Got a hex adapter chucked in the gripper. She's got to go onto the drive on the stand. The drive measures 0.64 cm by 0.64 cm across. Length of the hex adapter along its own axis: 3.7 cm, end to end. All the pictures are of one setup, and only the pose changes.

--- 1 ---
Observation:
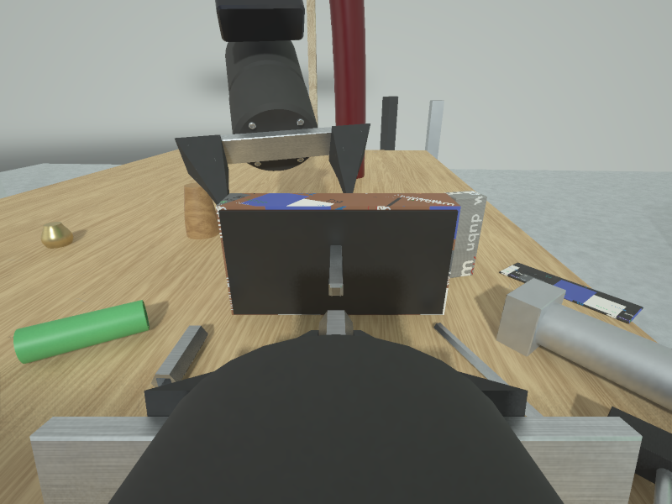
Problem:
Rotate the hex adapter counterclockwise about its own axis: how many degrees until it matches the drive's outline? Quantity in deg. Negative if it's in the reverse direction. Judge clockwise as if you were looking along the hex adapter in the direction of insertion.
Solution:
0
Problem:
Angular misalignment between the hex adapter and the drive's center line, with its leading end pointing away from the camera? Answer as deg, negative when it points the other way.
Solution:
0
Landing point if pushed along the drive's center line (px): (335, 291)

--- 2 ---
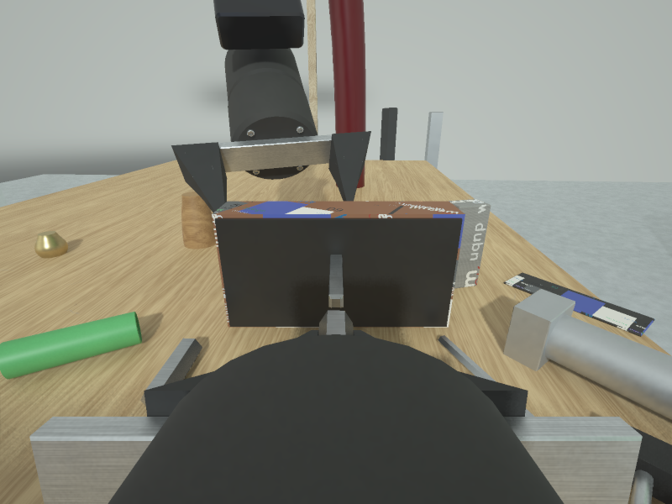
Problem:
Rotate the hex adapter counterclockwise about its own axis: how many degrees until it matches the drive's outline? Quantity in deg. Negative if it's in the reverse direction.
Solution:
0
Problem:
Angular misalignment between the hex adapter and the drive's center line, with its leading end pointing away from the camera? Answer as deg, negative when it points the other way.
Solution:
0
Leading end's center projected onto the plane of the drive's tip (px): (336, 302)

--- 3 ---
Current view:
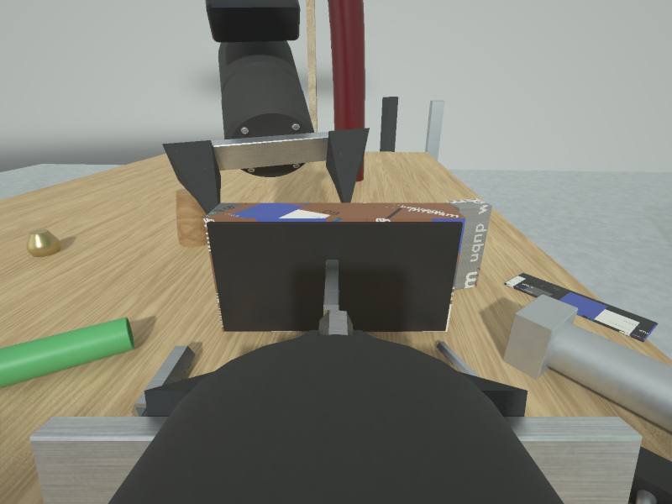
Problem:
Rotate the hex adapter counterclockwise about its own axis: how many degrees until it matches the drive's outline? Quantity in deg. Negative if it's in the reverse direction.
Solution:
8
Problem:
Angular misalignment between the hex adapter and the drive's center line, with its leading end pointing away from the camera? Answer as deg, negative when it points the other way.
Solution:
0
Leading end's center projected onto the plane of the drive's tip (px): (336, 309)

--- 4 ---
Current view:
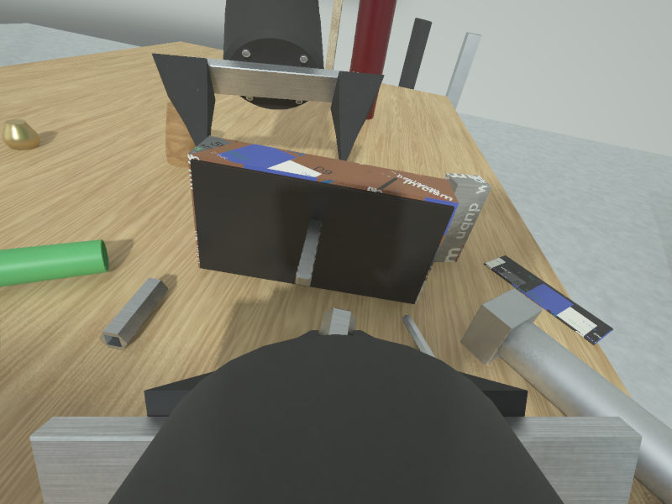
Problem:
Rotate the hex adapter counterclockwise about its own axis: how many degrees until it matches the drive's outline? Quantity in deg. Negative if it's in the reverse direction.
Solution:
1
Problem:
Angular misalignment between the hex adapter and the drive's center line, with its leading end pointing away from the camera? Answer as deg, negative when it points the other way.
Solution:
-18
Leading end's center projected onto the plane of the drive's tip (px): (342, 287)

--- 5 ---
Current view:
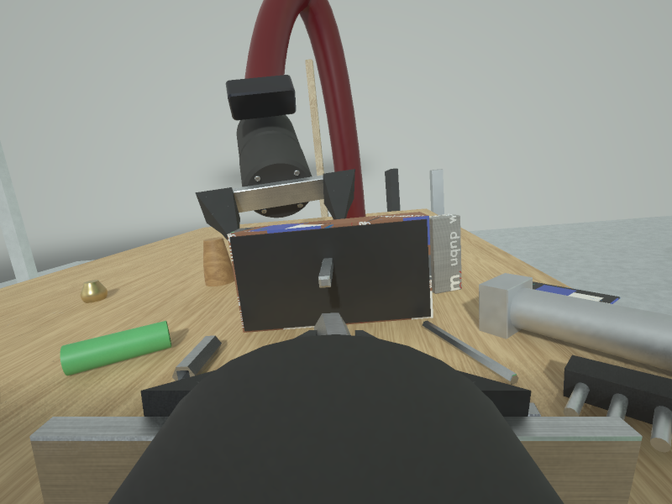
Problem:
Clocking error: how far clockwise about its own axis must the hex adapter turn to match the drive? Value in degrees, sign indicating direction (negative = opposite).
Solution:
-6
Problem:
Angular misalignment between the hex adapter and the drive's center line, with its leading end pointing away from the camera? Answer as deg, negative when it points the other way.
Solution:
3
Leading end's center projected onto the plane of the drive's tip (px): (334, 285)

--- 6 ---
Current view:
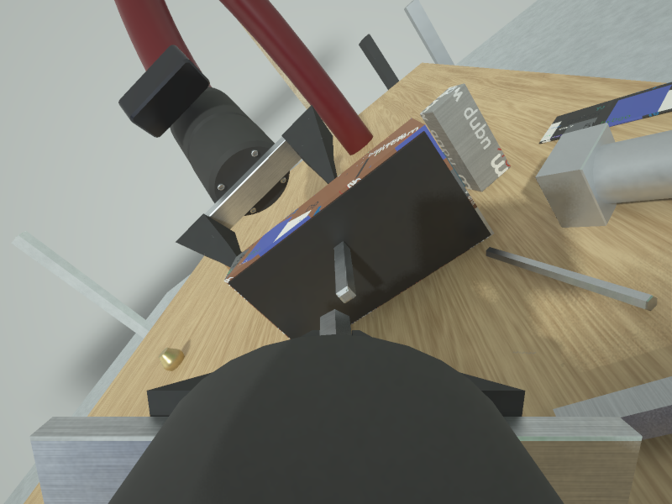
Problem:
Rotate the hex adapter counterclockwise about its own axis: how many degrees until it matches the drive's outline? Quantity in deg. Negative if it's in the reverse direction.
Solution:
8
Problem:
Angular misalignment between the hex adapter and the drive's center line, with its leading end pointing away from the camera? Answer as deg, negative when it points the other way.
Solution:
8
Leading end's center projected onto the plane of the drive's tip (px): (334, 303)

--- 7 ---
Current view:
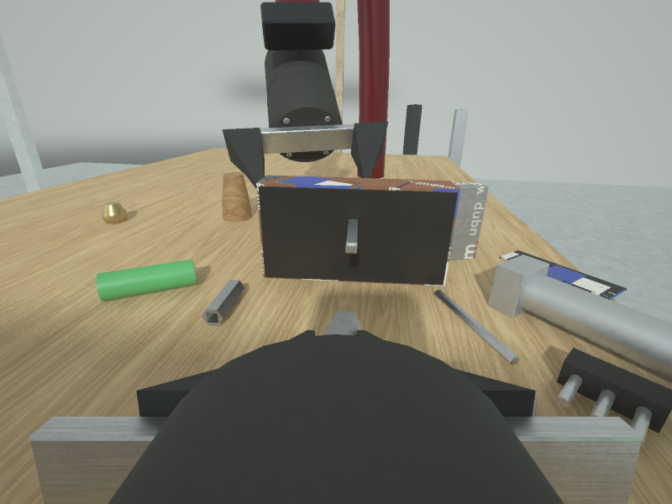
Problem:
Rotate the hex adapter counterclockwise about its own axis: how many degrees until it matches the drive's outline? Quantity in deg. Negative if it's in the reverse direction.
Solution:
0
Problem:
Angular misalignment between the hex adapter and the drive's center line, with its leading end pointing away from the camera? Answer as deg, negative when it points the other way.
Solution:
3
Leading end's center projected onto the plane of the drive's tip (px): (350, 255)

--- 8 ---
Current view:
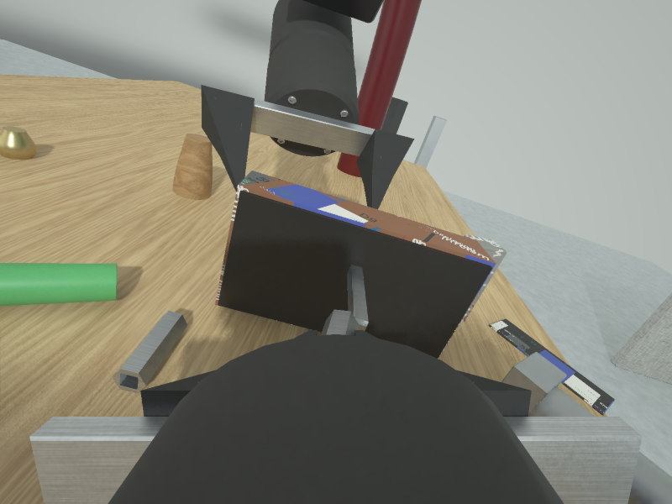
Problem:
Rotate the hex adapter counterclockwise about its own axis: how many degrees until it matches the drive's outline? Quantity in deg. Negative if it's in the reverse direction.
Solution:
-18
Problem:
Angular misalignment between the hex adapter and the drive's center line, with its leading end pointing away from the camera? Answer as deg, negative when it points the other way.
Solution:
2
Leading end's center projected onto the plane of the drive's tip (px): (342, 320)
